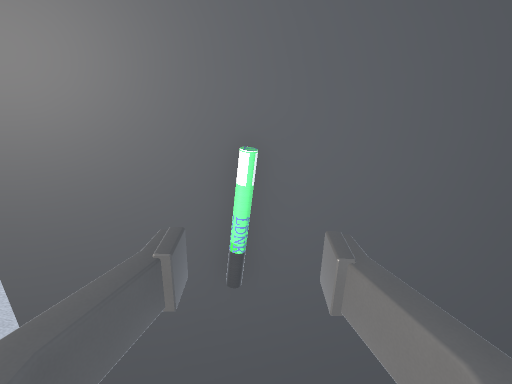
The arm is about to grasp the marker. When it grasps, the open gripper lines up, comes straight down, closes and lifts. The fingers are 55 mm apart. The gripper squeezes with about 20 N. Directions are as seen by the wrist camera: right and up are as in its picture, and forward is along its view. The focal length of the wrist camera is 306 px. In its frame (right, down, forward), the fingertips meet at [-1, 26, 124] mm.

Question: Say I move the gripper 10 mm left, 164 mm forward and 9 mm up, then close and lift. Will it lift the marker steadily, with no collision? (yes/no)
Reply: yes

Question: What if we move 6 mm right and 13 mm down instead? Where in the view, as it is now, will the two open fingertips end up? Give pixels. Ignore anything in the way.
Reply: [201, 285] and [336, 289]

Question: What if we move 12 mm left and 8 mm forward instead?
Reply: [163, 249] and [290, 252]

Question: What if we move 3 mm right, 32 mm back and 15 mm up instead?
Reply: [174, 224] and [355, 229]

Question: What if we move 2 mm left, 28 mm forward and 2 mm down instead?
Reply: [195, 246] and [305, 249]

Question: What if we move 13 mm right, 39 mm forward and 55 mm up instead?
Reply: [227, 135] and [330, 138]

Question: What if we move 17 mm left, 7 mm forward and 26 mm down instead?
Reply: [152, 310] and [279, 314]
